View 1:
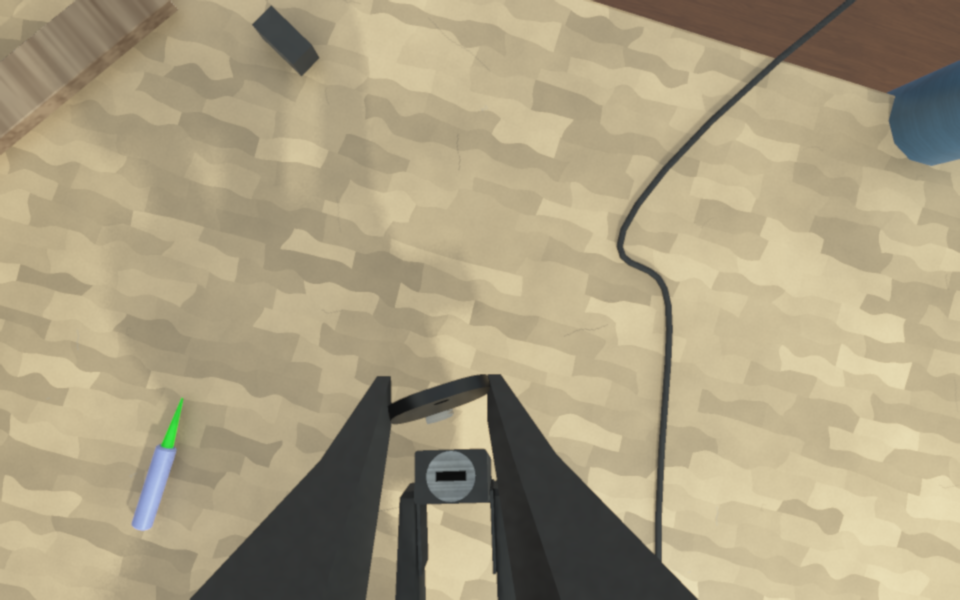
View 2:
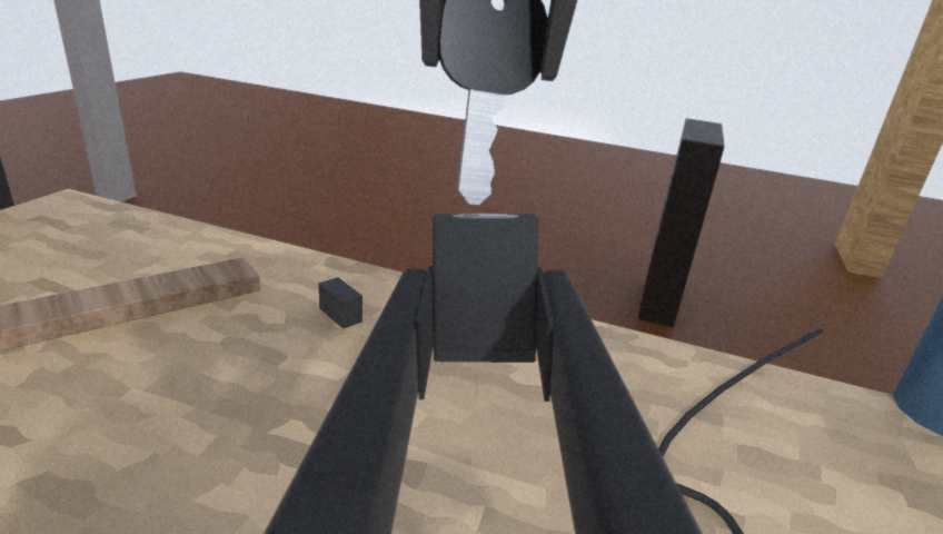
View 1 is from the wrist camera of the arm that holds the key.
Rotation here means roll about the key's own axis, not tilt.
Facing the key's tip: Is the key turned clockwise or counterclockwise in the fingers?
clockwise
